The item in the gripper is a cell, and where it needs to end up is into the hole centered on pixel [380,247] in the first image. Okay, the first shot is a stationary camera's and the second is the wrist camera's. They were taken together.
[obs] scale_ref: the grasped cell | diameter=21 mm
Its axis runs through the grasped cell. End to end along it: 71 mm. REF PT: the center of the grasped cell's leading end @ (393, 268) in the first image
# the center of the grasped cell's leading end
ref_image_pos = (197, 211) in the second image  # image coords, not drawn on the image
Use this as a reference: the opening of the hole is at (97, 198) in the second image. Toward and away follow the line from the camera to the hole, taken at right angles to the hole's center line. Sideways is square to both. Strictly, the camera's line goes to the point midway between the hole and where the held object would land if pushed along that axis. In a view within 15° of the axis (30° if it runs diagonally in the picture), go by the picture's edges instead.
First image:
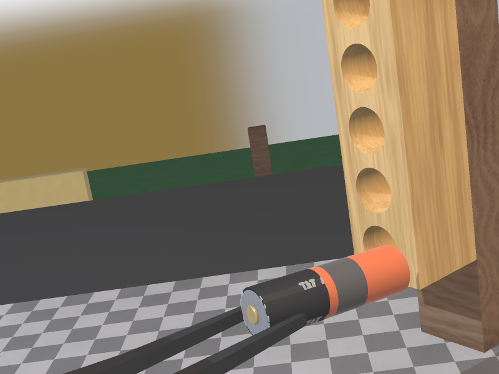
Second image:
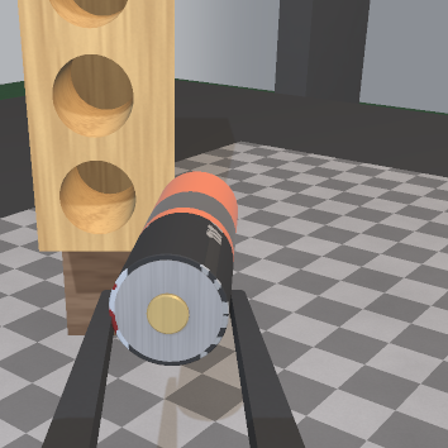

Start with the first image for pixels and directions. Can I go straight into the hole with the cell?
Not yet. Tilt the cell's back end 6.4° down in the image and 3.3° towards the camera, pivoting on its leading end. Move the cell 11 mm up in the image and 26 mm away from the camera. Then push it straight in.
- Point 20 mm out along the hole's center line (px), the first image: (350, 261)
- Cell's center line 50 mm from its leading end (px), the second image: (179, 274)
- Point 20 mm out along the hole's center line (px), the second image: (90, 221)
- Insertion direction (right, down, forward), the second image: [0.00, -0.44, 0.90]
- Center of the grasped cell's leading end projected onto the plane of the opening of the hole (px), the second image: (195, 187)
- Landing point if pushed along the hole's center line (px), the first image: (426, 252)

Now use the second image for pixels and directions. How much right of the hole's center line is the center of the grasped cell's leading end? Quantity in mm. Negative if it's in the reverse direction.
+28

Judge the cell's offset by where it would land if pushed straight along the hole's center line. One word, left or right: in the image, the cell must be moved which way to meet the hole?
left
